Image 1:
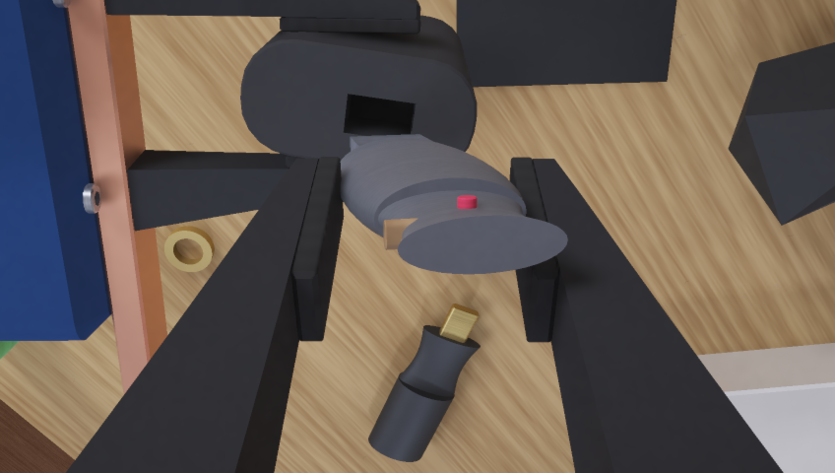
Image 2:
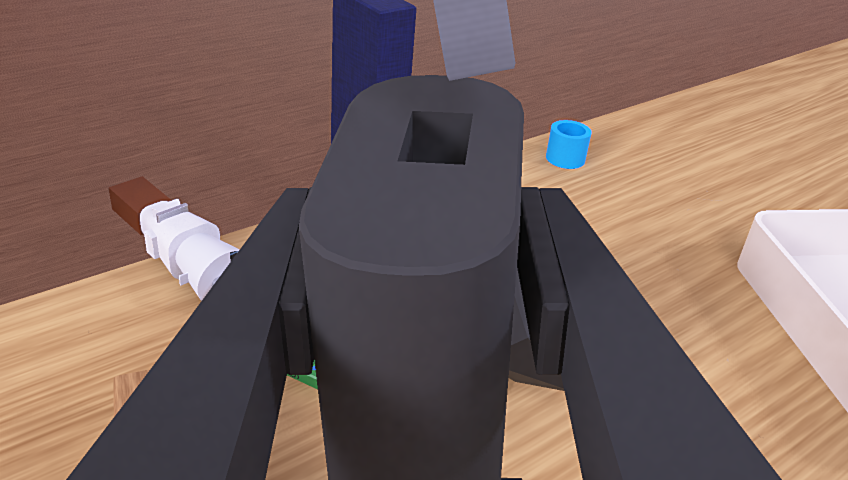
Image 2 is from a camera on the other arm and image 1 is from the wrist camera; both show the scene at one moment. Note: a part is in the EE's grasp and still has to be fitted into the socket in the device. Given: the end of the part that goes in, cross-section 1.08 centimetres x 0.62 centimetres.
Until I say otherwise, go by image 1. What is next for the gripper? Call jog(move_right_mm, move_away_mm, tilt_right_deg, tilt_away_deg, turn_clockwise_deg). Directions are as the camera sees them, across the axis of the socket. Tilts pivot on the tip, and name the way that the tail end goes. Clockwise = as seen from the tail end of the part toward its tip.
jog(-1.9, -3.7, -8, 12, 8)
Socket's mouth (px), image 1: (379, 118)
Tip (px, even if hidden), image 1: (385, 155)
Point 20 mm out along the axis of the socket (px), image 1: (371, 155)
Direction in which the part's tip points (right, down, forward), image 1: [-0.17, -0.22, 0.96]
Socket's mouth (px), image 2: (437, 136)
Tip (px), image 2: (477, 62)
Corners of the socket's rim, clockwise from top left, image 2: (412, 110), (473, 113), (465, 164), (397, 161)
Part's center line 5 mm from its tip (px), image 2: (469, 10)
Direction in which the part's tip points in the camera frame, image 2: [0.19, 0.89, 0.41]
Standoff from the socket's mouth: 0.0072 m
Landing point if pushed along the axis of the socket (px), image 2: (475, 130)
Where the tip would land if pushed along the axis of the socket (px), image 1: (387, 141)
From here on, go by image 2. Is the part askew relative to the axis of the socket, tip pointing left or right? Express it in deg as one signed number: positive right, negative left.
10.8
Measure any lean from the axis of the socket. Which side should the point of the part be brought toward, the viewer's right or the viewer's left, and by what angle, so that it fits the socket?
The viewer's left, 10.8°
